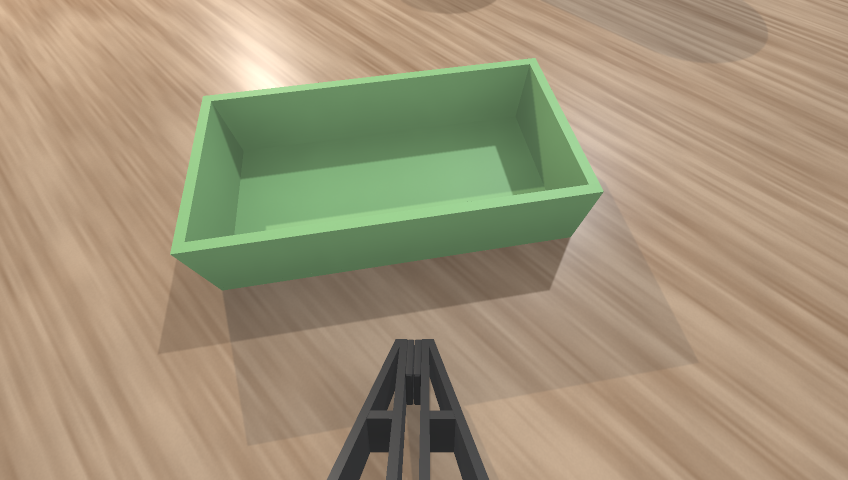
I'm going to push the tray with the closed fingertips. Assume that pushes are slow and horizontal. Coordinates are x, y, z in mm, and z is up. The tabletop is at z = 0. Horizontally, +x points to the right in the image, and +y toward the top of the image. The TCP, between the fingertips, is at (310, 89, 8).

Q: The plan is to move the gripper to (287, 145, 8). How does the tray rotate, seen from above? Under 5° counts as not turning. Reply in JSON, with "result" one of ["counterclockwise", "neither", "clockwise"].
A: {"result": "clockwise"}

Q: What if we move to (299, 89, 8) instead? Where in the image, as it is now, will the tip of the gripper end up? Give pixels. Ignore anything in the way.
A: (384, 353)
